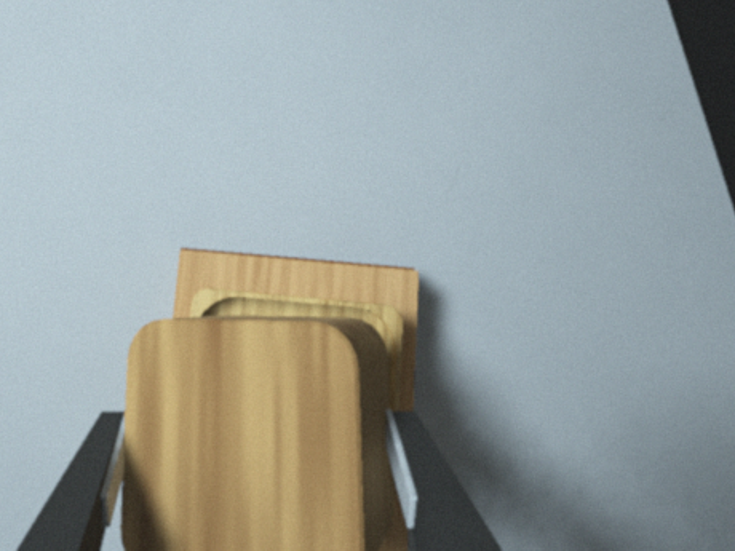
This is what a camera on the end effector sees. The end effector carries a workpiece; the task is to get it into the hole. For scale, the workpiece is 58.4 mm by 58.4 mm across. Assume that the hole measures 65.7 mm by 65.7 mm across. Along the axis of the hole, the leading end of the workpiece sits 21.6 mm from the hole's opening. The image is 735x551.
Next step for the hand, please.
Swing the workpiece's rear end 21 degrees right, pivoting on its leading end. Turn it 5 degrees clockwise, as seen from its rear end. Then push it straight in.
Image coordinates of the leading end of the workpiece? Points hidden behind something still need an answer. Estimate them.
[286, 422]
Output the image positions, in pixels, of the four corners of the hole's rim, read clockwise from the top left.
[197, 293], [398, 311], [388, 530], [175, 509]
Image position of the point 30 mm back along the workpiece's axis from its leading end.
[247, 444]
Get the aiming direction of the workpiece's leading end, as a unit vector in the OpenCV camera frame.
[0.37, 0.19, 0.91]
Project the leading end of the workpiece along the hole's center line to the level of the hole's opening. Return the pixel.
[283, 406]
